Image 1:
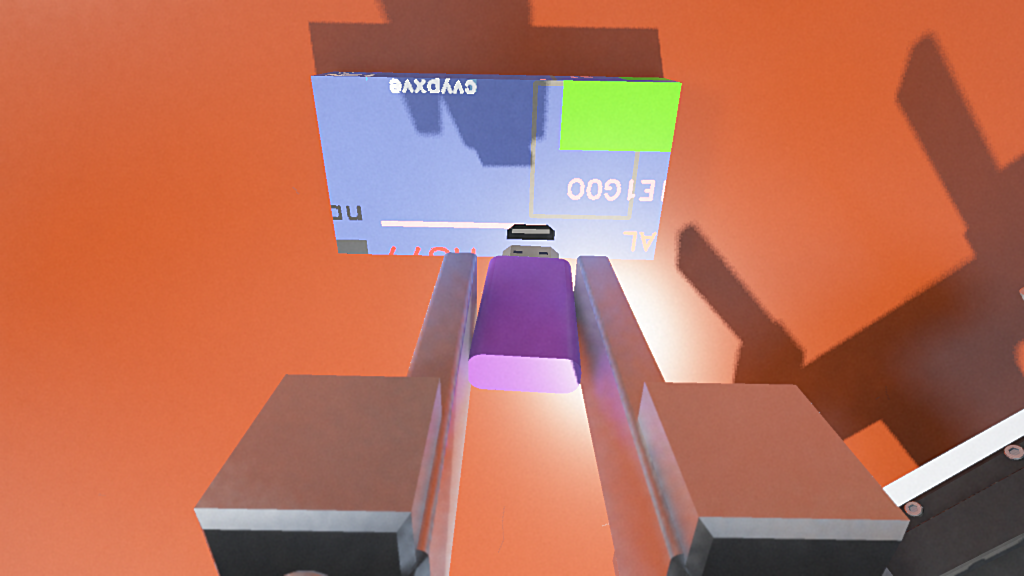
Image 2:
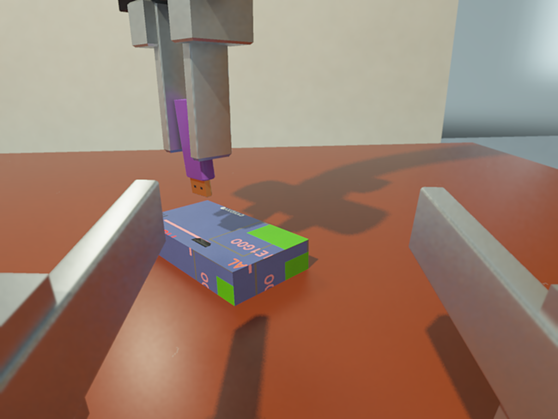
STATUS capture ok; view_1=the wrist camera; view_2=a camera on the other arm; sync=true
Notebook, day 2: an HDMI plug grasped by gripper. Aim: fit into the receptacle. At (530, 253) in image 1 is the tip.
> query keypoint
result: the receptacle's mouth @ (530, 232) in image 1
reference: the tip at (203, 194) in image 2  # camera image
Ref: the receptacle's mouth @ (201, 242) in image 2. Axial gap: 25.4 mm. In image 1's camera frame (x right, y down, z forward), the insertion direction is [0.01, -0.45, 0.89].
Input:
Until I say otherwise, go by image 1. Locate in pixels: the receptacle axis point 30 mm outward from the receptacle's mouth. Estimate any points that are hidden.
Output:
(533, 275)
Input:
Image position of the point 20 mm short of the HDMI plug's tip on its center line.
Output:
(528, 293)
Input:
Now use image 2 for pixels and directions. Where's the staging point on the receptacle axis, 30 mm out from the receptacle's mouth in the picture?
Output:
(196, 187)
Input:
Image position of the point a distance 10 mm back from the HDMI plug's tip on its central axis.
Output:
(200, 175)
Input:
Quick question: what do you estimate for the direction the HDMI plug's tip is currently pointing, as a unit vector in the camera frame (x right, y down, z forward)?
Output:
[0.08, 0.94, 0.33]
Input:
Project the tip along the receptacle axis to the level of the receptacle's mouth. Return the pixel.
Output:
(207, 239)
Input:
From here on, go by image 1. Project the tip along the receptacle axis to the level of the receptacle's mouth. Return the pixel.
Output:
(528, 220)
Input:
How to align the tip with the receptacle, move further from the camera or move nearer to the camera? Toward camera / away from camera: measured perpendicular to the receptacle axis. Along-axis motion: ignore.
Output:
Further
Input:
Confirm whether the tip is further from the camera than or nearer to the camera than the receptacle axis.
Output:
Nearer
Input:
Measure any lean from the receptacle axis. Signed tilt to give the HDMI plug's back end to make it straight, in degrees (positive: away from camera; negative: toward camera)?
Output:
-2°
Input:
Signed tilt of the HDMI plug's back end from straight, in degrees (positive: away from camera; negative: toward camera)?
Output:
+2°
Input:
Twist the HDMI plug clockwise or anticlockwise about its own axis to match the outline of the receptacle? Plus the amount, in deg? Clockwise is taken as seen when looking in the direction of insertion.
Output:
1 deg anticlockwise
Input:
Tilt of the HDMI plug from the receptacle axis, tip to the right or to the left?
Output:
Right
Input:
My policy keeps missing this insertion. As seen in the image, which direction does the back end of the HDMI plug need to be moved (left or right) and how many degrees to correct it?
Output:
Right, 3 degrees
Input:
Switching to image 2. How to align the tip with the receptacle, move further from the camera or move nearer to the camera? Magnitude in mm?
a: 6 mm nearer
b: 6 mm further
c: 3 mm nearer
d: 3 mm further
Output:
c
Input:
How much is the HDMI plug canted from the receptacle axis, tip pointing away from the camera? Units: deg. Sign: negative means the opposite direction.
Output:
-1
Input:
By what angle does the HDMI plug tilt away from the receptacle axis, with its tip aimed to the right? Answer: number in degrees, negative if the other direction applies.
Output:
4
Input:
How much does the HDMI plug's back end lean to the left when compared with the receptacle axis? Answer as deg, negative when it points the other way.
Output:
4
